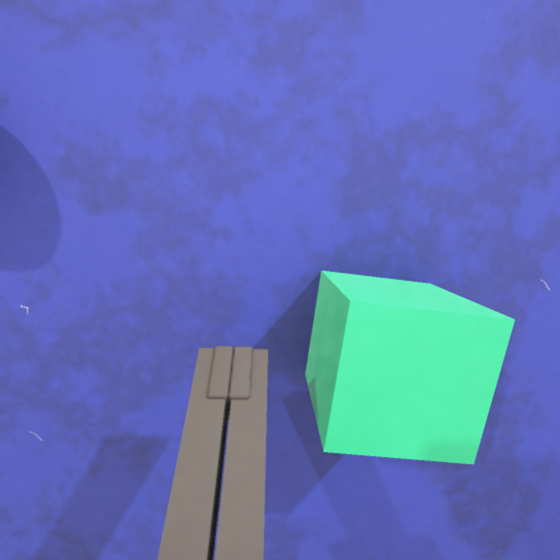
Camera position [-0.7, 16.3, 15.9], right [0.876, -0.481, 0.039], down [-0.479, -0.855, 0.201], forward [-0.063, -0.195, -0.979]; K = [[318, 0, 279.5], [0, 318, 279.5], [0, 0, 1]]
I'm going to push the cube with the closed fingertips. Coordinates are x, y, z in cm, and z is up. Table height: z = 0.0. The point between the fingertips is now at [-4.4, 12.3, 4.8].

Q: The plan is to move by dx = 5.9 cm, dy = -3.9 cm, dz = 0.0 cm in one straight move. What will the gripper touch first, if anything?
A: The cube

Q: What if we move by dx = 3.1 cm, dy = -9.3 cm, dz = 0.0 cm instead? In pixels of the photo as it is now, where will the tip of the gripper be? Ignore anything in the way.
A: [410, 502]
